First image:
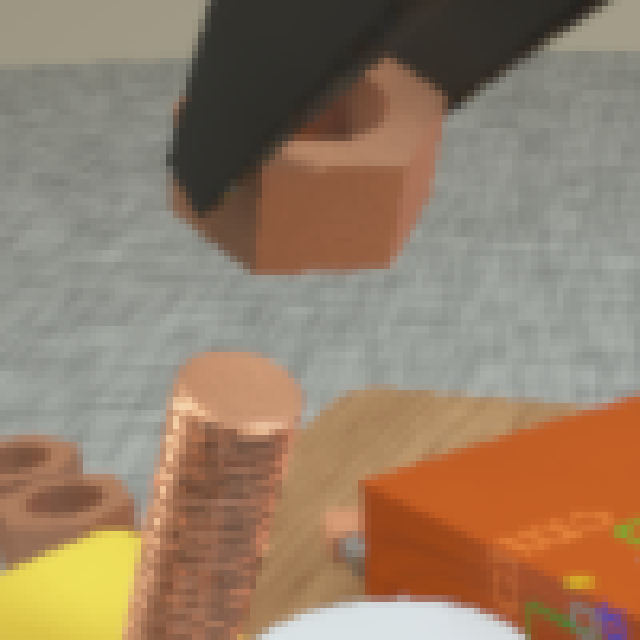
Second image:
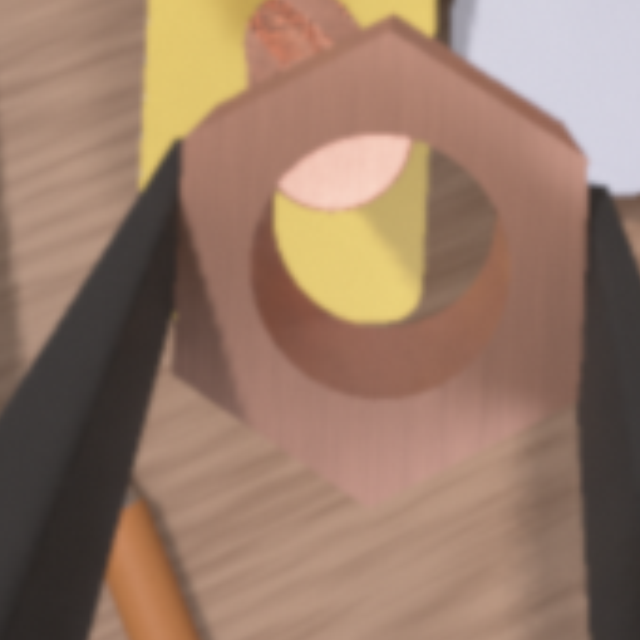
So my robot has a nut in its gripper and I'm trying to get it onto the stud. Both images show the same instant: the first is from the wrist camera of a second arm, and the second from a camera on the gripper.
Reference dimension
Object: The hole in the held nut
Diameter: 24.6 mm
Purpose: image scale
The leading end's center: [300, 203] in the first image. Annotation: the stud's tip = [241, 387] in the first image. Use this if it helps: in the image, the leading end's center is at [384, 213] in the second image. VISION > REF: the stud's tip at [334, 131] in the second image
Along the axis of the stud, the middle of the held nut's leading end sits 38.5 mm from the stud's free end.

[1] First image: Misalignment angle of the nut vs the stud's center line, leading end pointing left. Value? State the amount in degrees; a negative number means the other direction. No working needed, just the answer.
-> -7
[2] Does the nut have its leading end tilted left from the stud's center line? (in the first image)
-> no
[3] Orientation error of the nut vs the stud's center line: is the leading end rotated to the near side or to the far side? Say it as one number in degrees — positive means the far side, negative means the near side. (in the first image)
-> 5
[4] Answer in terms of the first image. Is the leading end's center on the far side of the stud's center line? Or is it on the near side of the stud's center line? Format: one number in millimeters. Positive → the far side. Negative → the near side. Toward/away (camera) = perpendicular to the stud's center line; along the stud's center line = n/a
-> 1.6
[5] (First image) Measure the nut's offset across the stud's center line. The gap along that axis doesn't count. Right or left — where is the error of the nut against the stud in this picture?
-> Right
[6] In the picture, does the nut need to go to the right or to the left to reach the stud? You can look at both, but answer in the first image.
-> It needs to go to the left.
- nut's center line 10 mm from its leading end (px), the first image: [306, 153]
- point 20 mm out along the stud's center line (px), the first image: [264, 295]
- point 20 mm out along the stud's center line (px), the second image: [347, 167]
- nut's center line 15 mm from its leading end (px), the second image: [381, 251]
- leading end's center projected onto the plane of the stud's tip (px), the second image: [351, 134]
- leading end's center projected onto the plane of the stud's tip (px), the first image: [252, 385]
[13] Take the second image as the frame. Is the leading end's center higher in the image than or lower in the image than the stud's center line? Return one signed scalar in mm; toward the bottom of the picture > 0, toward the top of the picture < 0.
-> 0.4
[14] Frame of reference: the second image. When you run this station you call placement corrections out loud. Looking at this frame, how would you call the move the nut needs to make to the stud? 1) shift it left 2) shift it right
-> 1
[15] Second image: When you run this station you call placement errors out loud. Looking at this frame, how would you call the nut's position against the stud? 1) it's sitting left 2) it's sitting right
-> 2
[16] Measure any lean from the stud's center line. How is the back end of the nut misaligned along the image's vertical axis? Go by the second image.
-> Tilted up
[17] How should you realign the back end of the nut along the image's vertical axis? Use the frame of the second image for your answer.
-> Tilt it down
